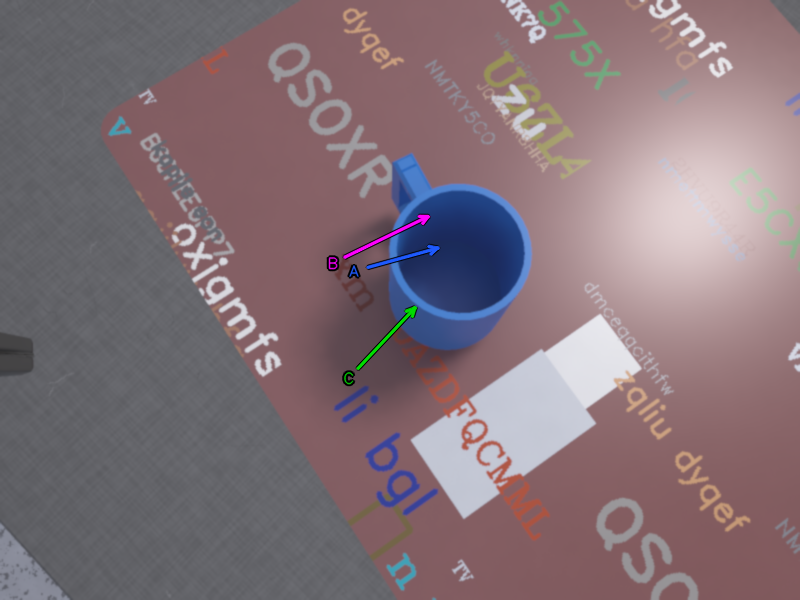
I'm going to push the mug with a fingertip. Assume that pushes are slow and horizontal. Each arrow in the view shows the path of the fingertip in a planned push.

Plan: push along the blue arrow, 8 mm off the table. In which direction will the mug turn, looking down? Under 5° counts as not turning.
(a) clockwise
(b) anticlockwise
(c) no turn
a
